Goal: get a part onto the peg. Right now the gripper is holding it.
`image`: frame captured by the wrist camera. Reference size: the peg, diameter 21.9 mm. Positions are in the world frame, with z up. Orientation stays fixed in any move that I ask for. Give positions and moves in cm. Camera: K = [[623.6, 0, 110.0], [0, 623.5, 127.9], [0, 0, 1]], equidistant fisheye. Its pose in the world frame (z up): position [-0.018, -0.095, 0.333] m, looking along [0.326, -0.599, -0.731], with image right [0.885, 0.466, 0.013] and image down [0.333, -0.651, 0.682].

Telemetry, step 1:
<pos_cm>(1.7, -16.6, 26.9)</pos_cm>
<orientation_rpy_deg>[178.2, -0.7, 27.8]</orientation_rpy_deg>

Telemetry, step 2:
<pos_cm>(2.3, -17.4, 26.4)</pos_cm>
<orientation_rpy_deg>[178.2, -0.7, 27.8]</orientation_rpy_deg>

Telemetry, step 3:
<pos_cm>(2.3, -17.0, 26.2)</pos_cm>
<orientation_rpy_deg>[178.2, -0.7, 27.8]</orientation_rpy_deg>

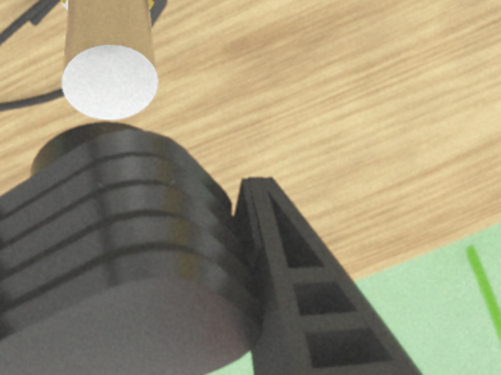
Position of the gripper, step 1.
(1.7, -16.6, 26.9)
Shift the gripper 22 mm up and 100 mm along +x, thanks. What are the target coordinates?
(12.3, -17.0, 28.4)
